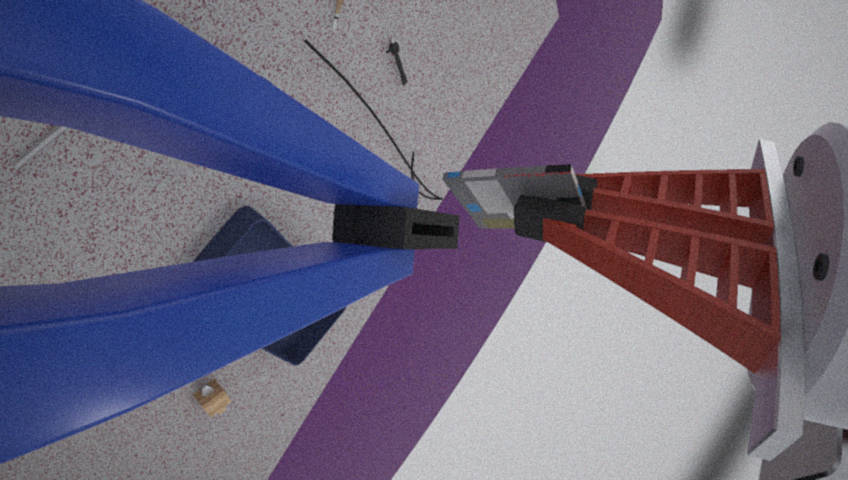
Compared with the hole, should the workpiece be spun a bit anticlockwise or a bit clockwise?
anticlockwise

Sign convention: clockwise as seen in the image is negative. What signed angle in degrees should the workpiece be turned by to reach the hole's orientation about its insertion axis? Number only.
27.6

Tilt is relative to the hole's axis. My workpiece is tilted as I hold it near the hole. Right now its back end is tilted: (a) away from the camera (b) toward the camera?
b

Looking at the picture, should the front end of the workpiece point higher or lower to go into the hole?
higher

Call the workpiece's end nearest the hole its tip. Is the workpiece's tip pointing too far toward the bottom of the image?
Yes

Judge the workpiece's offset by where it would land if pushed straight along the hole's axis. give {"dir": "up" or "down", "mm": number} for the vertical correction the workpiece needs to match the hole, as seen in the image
{"dir": "down", "mm": 7.9}

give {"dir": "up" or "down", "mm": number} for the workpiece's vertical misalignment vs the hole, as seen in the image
{"dir": "up", "mm": 7.9}

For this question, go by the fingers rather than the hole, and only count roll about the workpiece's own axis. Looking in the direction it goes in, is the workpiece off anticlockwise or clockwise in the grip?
anticlockwise

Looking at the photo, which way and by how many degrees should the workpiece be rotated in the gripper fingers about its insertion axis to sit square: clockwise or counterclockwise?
clockwise, 20.5°
